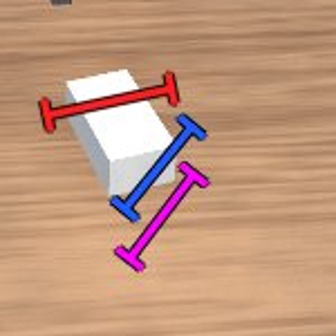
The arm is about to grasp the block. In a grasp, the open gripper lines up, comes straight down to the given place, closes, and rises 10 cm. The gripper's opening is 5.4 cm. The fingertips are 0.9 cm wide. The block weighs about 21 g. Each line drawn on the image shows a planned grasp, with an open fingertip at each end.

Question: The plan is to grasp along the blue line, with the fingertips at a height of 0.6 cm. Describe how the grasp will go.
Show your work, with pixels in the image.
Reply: Open fingertips: [124, 209] and [191, 126]
Way in: clear.
The fingers overlap it by 1.2 cm from their tips.
They only catch its edge, so the first finger pushes it aside.
Answer: A finger catches its edge, and pushes it aside.
